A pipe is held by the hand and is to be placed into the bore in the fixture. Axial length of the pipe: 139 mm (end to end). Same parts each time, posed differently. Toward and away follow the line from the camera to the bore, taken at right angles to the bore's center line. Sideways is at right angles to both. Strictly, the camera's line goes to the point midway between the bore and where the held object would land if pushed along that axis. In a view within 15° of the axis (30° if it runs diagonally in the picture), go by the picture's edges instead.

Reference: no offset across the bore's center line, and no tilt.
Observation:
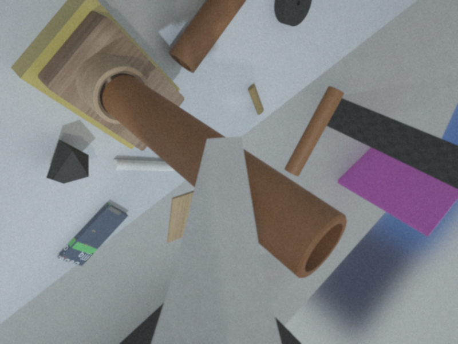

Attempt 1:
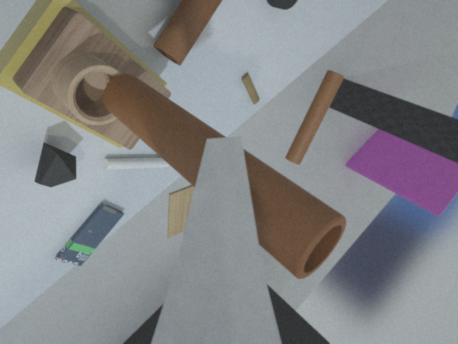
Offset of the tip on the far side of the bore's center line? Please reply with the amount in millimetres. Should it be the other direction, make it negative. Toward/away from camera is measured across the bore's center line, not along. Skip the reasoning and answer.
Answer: 9.9
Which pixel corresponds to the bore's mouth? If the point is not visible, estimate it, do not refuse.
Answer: (101, 96)

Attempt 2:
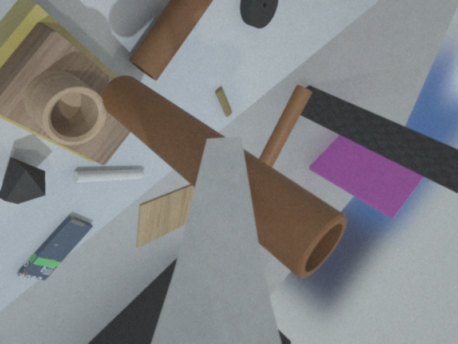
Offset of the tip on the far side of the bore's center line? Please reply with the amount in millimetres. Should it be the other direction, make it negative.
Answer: 11.7
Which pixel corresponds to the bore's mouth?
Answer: (77, 117)
